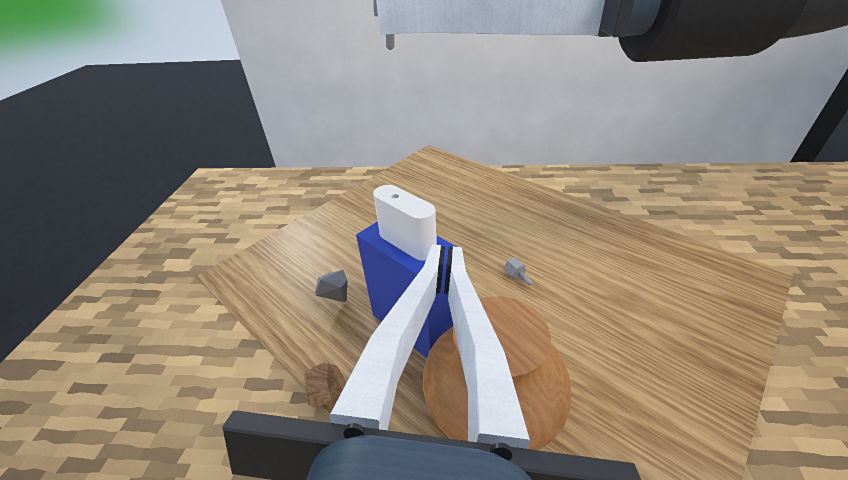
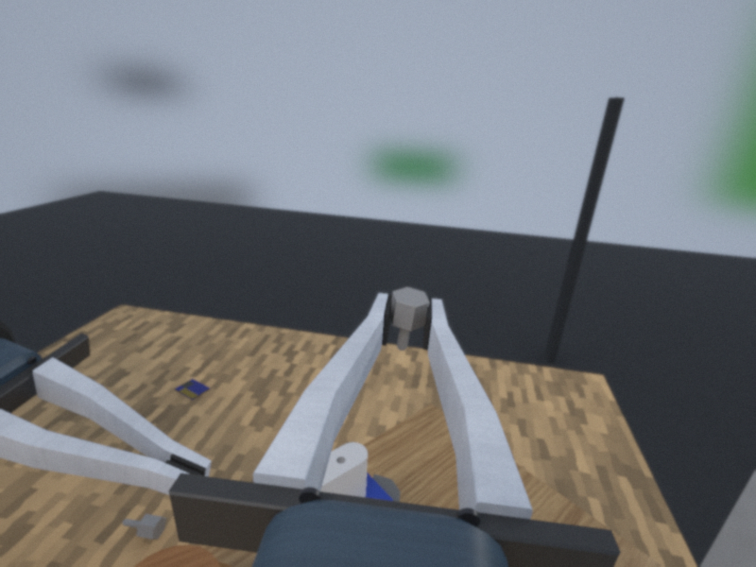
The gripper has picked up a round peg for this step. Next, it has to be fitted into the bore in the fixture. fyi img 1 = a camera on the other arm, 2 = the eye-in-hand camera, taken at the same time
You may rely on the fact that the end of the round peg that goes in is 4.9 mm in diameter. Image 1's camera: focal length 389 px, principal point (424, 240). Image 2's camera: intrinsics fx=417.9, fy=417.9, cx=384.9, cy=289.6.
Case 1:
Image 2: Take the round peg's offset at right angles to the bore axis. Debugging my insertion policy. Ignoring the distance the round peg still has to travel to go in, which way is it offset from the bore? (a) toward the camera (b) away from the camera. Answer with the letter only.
a
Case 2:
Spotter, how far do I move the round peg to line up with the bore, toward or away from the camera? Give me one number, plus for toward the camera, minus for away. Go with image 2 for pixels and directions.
-7 mm
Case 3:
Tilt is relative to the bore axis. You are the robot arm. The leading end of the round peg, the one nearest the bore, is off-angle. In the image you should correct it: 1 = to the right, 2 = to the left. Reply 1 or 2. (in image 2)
1
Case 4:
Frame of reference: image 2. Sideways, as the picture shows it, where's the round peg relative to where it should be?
Too far right
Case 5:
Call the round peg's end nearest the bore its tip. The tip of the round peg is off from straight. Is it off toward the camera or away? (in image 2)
away
